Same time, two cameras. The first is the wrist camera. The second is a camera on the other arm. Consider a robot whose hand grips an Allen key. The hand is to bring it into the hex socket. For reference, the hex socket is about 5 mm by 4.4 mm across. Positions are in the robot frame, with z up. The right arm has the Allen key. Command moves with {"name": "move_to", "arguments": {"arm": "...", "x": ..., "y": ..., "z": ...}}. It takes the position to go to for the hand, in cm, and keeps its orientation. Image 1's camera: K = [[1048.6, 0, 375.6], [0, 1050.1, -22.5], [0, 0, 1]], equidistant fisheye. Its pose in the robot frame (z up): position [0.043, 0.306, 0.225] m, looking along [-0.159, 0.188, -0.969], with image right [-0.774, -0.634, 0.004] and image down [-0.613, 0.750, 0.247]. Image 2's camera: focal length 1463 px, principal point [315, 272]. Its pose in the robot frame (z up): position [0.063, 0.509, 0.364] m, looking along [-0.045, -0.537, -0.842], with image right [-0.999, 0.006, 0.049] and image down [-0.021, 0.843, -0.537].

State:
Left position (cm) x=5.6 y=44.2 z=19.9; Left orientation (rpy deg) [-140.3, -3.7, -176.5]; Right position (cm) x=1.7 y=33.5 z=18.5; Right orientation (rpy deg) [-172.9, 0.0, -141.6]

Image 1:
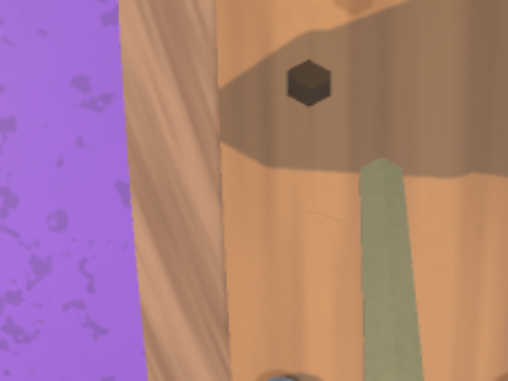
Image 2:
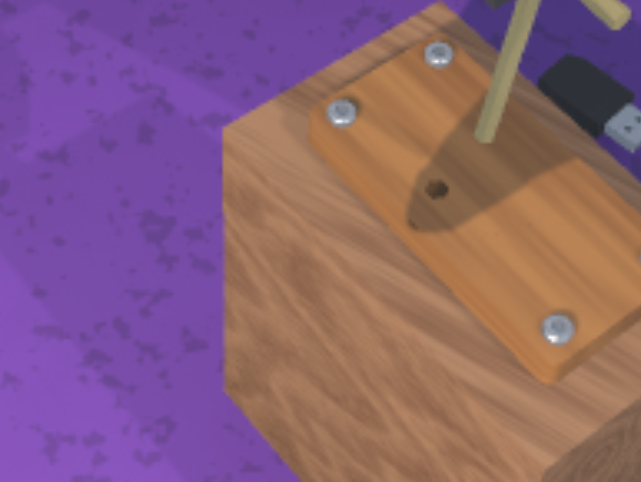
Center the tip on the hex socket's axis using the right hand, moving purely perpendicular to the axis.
{"name": "move_to", "arguments": {"arm": "right", "x": 2.4, "y": 33.7, "z": 18.5}}
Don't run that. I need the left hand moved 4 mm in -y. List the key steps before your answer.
Now at x=5.6 y=44.2 z=19.9
Move by x=0.0 y=-0.4 z=0.0
x: 5.6 + 0.0 = 5.6
y: 44.2 - 0.4 = 43.8
z: 19.9 + 0.0 = 19.9
Answer: {"name": "move_to", "arguments": {"arm": "left", "x": 5.6, "y": 43.8, "z": 19.9}}
